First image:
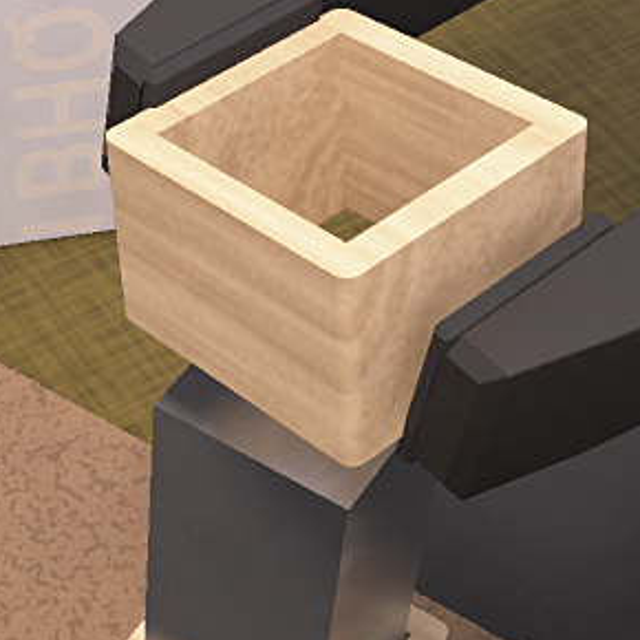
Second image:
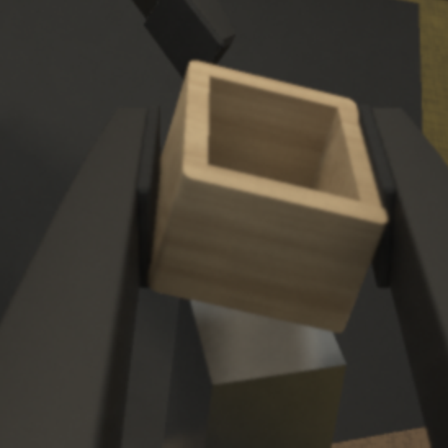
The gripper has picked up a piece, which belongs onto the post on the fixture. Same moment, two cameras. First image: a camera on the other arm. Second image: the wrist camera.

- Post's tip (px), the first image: (308, 385)
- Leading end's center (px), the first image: (348, 311)
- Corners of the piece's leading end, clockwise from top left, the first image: (119, 315), (345, 178), (583, 306), (352, 475)
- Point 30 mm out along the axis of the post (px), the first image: (338, 128)
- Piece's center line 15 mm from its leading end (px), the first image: (344, 162)
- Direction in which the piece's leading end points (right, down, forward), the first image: [0.07, 0.83, 0.55]
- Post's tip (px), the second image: (260, 315)
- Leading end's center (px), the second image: (243, 237)
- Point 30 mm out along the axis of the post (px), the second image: (285, 142)
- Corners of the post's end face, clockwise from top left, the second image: (182, 271), (299, 257), (346, 364), (212, 384)
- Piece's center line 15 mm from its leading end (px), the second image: (272, 152)
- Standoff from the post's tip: 13.1 mm
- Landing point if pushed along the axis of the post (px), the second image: (233, 309)
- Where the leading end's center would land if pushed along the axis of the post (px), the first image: (334, 415)

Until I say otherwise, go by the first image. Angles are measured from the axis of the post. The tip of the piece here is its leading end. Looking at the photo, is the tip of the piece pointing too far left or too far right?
It's pointing too far right.

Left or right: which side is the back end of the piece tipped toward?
Left

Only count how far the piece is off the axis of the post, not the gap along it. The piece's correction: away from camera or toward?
Away from the camera.

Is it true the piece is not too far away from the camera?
Yes

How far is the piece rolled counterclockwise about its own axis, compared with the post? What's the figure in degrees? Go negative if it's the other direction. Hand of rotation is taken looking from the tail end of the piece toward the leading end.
-14

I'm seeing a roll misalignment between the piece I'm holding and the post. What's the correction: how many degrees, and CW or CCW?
14° CCW

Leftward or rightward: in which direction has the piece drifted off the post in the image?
Rightward

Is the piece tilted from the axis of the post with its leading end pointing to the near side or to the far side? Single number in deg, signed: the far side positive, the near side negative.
-6

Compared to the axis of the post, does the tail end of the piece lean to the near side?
No

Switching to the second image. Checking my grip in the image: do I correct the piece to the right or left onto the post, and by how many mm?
Right, 4.0 mm

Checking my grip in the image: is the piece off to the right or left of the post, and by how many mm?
Left, 4.0 mm
